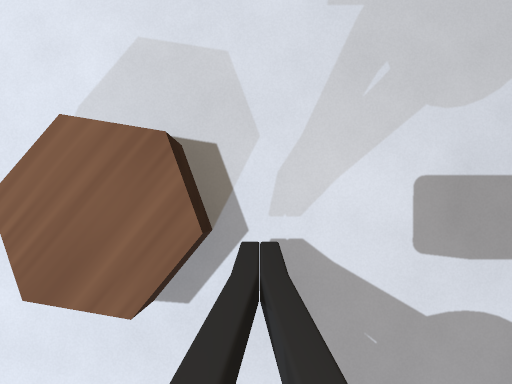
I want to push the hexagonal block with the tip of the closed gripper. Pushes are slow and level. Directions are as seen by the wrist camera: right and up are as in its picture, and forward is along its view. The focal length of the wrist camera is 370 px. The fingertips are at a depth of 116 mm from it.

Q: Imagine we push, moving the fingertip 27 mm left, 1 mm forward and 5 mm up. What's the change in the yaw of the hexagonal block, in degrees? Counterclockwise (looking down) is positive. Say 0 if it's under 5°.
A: 0

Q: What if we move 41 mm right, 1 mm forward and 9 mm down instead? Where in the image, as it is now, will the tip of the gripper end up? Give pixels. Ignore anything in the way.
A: [390, 284]

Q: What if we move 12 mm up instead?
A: [259, 216]

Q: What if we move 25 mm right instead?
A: [341, 256]
